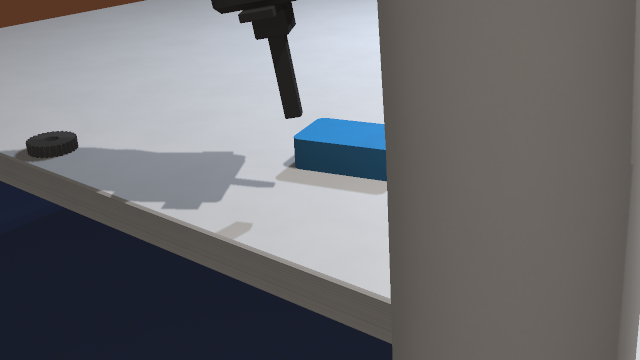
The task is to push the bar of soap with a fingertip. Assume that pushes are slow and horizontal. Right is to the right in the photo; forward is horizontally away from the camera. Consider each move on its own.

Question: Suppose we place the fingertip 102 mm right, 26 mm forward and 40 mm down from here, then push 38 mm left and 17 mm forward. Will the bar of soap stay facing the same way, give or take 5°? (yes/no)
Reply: yes

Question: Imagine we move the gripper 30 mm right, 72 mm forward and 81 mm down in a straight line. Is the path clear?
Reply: No

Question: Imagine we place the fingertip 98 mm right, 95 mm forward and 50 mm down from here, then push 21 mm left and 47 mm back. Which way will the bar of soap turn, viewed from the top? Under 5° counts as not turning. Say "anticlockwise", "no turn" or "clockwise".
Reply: clockwise

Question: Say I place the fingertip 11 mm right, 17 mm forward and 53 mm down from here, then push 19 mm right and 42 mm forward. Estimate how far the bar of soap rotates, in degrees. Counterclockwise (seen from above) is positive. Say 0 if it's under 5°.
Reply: -28

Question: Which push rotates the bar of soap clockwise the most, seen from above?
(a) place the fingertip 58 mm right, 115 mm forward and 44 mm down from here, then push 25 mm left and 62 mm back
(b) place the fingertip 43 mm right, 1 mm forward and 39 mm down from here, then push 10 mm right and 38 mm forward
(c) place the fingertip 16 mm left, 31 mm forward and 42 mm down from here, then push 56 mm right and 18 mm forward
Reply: (c)

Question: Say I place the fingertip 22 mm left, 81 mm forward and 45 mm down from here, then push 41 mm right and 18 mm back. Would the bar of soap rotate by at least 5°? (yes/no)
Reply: no
